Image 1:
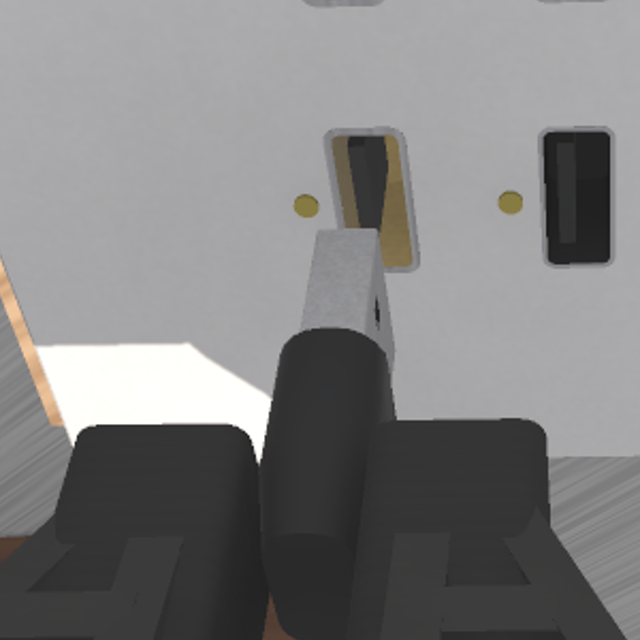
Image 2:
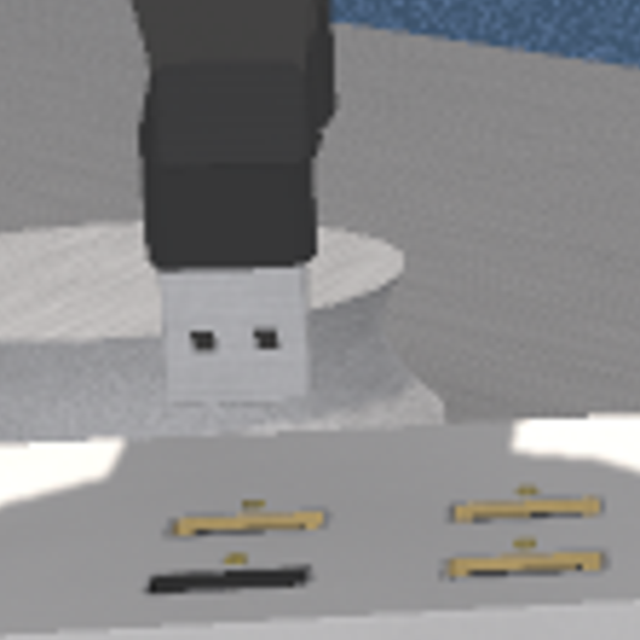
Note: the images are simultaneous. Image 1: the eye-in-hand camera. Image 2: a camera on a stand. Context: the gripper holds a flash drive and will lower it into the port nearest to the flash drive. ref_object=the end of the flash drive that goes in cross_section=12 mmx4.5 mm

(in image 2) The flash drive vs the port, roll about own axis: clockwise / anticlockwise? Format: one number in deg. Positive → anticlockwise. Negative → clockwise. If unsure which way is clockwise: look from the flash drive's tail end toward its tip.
0
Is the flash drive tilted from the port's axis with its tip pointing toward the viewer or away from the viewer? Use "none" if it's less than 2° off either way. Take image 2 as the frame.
none
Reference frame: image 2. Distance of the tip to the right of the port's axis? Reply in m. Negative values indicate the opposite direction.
0.000
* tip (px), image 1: [357, 291]
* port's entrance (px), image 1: [373, 203]
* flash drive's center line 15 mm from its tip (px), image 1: [338, 429]
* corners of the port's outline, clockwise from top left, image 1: [330, 135], [397, 134], [413, 266], [351, 267]
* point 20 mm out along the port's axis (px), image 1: [351, 370]
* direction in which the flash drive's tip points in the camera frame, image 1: [0.00, -0.77, 0.64]
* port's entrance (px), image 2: [248, 523]
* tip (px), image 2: [241, 398]
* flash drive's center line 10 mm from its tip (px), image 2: [234, 284]
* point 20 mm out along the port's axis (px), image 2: [234, 298]
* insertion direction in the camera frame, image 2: [0.01, 0.98, 0.19]
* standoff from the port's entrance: 0.011 m
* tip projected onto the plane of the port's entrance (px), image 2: [248, 523]
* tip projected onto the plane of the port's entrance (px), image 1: [370, 203]
